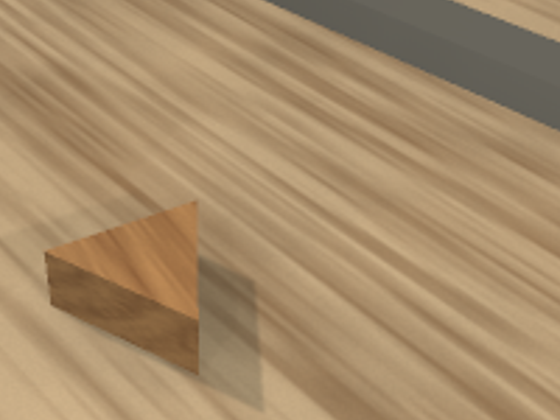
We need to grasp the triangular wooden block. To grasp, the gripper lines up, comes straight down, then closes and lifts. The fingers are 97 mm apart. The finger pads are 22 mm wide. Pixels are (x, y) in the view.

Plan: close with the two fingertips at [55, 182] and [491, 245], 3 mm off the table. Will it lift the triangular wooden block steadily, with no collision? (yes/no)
no
